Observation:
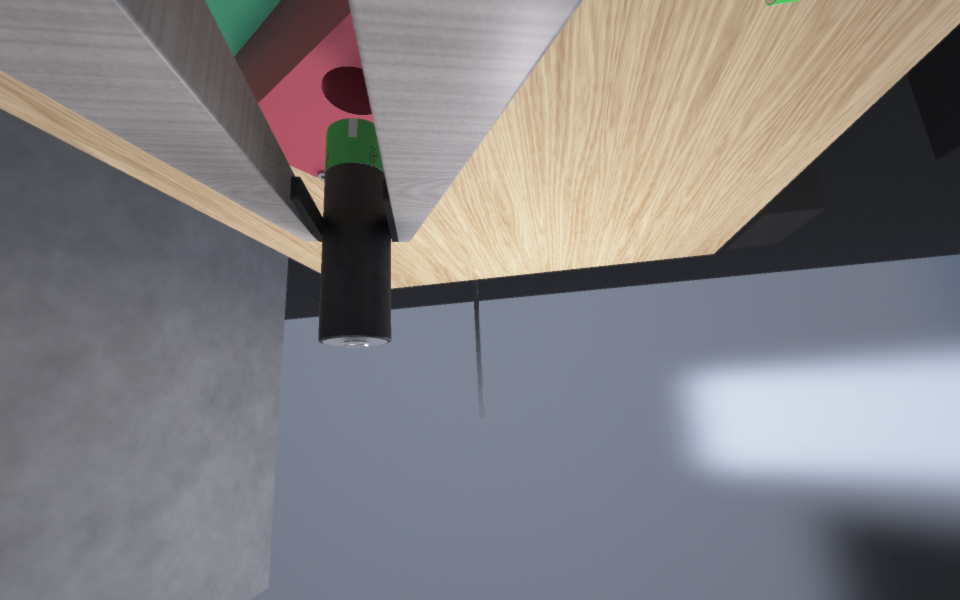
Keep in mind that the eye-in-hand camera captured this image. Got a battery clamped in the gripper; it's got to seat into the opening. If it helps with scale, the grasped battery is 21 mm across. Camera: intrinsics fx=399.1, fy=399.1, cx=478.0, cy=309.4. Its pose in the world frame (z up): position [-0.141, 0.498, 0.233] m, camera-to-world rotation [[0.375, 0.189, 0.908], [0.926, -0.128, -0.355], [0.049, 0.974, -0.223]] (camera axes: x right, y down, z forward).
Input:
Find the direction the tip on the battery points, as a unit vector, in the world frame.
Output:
[0.00, 0.00, -1.00]
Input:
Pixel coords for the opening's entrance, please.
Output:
(355, 92)
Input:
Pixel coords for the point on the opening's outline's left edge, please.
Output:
(321, 86)
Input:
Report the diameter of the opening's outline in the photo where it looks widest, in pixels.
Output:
69 px
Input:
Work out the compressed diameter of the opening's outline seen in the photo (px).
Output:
46 px
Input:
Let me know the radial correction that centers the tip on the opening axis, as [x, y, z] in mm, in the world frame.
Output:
[1.1, -2.9, 0.0]
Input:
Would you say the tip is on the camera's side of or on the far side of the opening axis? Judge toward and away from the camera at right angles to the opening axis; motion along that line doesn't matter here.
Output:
Camera's side
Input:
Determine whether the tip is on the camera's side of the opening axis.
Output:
Yes
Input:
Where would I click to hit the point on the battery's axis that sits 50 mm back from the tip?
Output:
(356, 278)
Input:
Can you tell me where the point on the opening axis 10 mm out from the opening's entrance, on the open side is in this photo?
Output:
(355, 116)
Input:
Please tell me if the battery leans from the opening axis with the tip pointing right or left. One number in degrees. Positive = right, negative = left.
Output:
0
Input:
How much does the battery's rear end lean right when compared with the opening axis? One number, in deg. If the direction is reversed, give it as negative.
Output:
0
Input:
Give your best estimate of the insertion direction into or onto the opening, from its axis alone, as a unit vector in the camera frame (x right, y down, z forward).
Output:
[-0.05, -0.97, 0.22]
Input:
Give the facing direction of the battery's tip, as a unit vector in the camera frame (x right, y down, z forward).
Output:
[-0.05, -0.97, 0.22]
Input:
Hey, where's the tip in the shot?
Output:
(359, 138)
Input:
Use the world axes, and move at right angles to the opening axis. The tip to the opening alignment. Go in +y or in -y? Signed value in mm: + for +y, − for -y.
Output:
-2.9
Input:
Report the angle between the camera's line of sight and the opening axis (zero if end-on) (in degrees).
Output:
49°
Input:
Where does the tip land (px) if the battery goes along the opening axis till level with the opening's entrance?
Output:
(360, 87)
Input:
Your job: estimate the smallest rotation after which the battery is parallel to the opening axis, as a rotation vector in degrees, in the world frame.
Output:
[0, 0, 0]
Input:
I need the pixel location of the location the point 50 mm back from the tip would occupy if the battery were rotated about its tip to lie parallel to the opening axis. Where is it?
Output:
(356, 278)
